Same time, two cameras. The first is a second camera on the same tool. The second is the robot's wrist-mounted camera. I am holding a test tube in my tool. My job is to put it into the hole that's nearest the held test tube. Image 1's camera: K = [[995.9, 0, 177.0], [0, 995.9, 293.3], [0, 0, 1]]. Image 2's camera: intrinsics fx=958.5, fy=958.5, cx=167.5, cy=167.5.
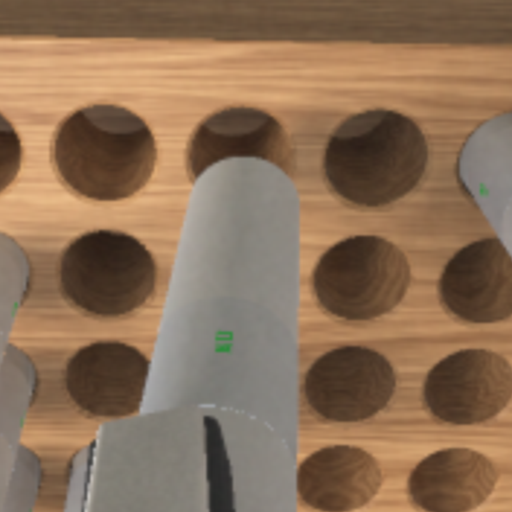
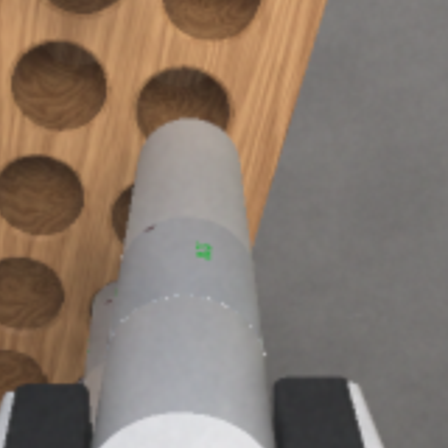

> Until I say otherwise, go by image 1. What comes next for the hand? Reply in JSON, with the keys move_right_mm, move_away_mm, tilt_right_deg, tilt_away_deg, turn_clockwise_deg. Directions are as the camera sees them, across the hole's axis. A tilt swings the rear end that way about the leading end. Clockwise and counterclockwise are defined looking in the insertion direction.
{"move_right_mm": 0.4, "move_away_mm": 1.0, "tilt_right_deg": 6, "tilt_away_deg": -2, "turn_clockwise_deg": 0}
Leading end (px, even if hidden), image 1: (244, 205)
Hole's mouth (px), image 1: (240, 158)
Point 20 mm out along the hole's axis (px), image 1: (244, 191)
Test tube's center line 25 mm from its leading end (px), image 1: (237, 265)
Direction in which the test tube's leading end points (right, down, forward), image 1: [0.11, -0.51, 0.85]
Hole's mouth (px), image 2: (182, 114)
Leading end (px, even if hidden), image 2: (189, 166)
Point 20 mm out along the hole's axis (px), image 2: (183, 148)
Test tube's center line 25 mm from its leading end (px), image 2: (188, 209)
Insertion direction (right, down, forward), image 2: [0.00, -0.44, 0.90]
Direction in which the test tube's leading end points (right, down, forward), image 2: [0.03, -0.35, 0.94]
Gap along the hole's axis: 30.0 mm
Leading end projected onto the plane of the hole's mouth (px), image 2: (186, 113)
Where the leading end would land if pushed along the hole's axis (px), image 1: (238, 154)
